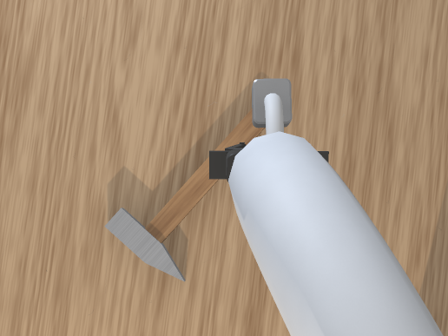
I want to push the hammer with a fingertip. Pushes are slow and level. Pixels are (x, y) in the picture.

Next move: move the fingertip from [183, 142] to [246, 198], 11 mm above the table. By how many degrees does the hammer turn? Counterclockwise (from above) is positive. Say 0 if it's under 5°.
-36
